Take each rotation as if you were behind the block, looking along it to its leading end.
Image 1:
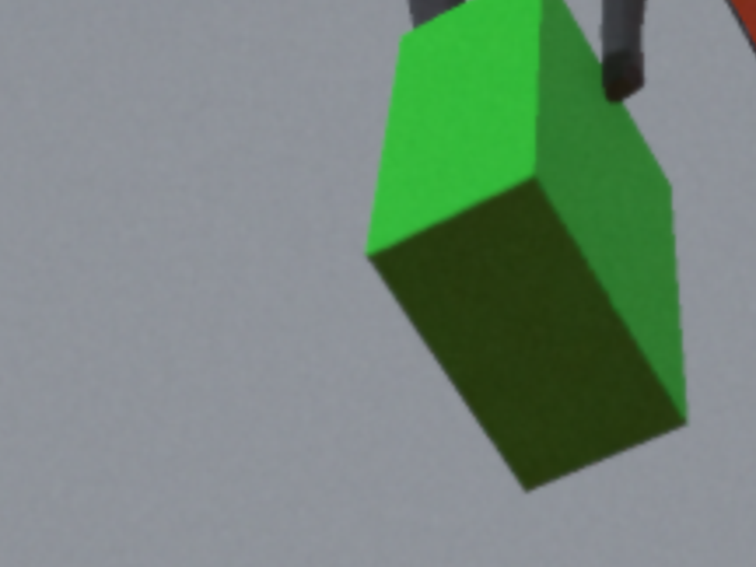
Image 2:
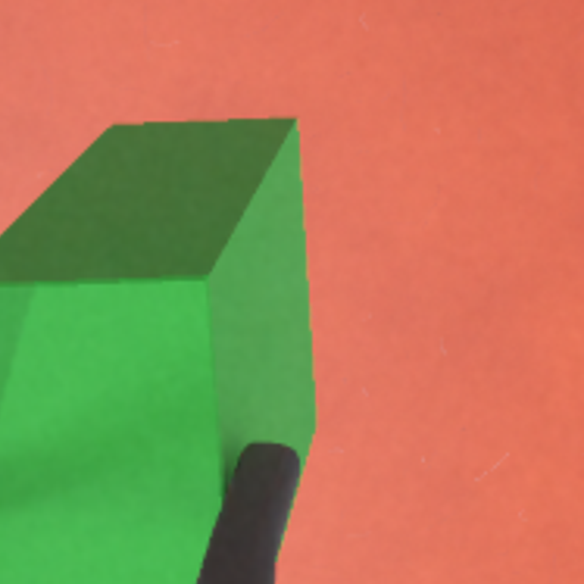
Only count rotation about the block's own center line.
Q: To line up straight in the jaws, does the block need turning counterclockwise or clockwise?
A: Clockwise

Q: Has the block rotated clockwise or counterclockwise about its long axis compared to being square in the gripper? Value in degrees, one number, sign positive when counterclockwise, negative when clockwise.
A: +2
